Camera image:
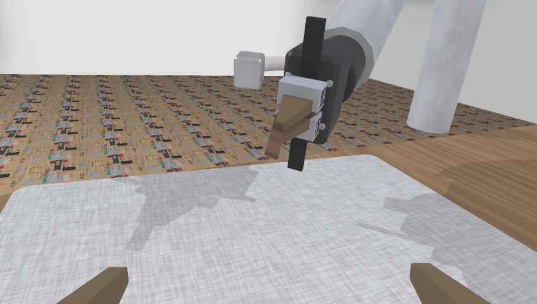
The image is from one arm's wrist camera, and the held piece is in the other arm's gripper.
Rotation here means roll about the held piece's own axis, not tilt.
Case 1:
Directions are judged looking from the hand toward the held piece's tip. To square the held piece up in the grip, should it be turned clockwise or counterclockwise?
clockwise
